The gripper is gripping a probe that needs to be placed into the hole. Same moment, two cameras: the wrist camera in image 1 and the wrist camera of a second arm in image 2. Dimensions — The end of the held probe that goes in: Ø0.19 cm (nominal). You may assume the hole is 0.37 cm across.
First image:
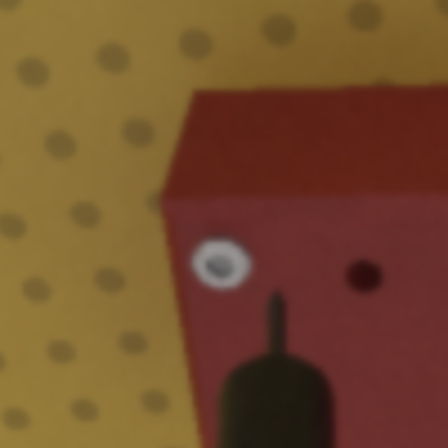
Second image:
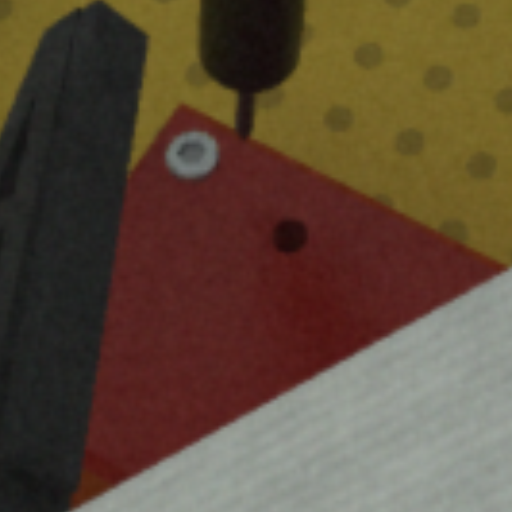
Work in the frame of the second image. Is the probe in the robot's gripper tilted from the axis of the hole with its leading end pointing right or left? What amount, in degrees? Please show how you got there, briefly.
Leading end at (243, 140)
20 mm back along its center line: (250, 34)
If it were straight, that would be at (218, 32)
The difference has a component of 31.4 px right
At about 11.0 px/mm, that's 31.4 / 11.0 = 2.9 mm
Its tail end leans asin(2.9 / 20) = 8° that way, so its leading end points left
Answer: 8 degrees left
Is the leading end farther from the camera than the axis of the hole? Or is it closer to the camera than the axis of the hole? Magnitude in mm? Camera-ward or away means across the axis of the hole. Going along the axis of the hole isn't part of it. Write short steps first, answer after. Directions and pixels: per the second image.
The second image: leading end at (243, 140), hole at (289, 235)
The first image: leading end at (276, 289), hole at (364, 276)
Let g be the gap along the axis, d the offset away from the second image's camera, and s the offset to the right in the second image
s ≈ -2.3 mm
In the second image it looks 9.9 mm out along the axis: 0.47 g + 0.88 d + 0.01 s = 9.9
In the first image it looks 2.3 mm out along the axis: 0.58 g - 0.45 d - 0.67 s = 2.3
Solving: g = 7.1 mm, d = 7.5 mm
Answer: 7.5 mm farther
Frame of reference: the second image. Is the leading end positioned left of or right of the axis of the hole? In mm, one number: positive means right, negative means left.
-2.3
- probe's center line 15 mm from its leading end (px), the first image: (276, 383)
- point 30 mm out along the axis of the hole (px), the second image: (254, 79)
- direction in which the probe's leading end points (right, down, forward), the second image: [-0.12, 0.63, 0.77]
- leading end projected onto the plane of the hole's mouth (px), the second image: (251, 175)
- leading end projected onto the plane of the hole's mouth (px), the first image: (286, 243)
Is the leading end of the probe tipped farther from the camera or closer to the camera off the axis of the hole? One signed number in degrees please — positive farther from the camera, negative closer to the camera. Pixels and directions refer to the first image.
6
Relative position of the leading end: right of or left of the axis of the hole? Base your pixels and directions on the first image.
left
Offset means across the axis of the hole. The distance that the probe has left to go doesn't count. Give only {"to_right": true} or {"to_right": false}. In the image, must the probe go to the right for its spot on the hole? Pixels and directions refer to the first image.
{"to_right": true}
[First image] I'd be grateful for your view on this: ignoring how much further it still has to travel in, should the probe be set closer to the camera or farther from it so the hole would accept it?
farther
